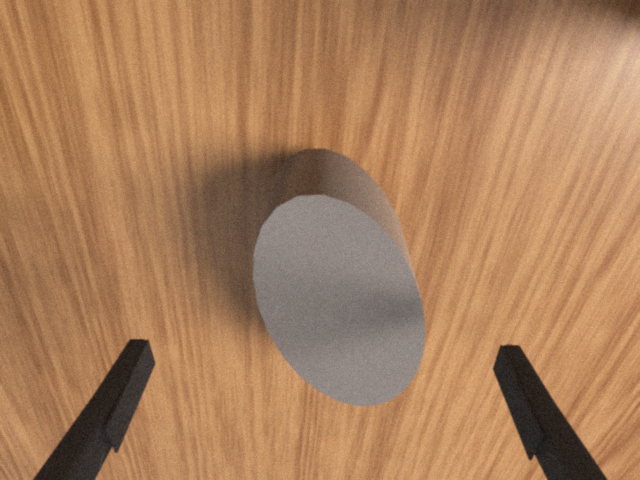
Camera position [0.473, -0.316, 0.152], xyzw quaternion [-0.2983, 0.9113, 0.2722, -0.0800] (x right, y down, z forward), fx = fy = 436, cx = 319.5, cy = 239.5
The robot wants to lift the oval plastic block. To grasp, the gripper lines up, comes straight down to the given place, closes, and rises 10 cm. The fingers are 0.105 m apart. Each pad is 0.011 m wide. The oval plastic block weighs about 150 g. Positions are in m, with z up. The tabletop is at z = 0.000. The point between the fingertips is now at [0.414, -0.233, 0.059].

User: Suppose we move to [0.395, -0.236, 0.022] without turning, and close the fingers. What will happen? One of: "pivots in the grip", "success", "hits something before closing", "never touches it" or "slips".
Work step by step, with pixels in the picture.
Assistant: Open fingertips: [232, 294] and [502, 298]
Their height above the table: 0.022 m
Way in: clear.
The fingers overlap it by 0.016 m from their tips.
Width at the pads: 0.058 m
Once gripped, the pads press on it about 5° from head-on.
Weight: about 150 g
Center of mass: [341, 285], 0.003 m horizontally from the middle of where it's gripped
The pads can hold that.
Answer: success

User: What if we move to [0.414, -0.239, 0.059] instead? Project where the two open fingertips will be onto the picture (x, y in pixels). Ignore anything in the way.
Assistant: [160, 340] and [511, 345]

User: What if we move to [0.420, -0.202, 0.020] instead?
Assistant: [137, 314] and [394, 318]

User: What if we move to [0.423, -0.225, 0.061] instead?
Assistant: [110, 358] and [456, 363]

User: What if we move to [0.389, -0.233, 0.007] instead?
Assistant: [247, 282] and [495, 286]
